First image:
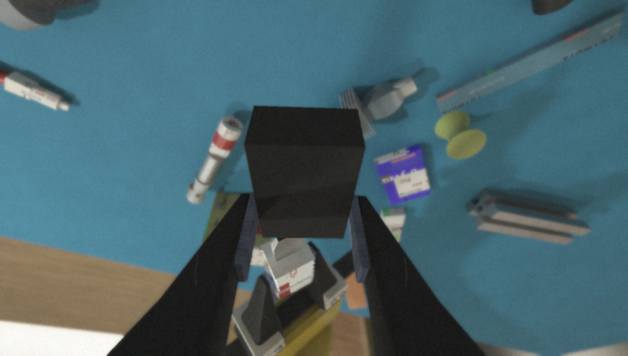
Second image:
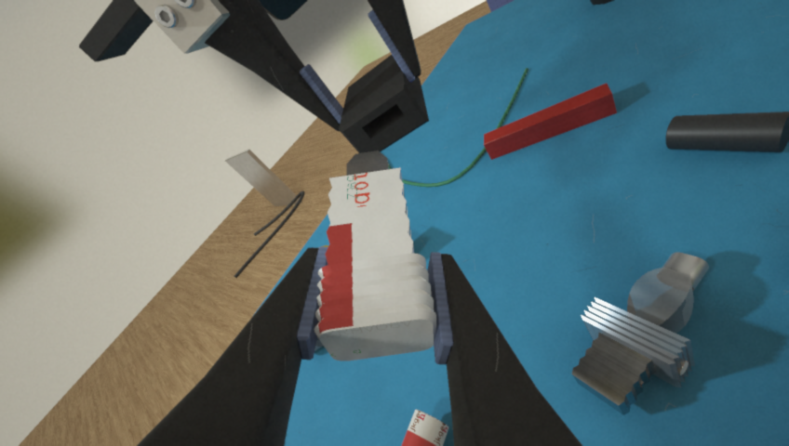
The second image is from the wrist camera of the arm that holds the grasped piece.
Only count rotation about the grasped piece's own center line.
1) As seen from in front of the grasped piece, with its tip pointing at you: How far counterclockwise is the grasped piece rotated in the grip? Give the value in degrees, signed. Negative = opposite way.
-10
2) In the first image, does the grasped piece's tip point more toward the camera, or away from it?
toward
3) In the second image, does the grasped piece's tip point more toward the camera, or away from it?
away
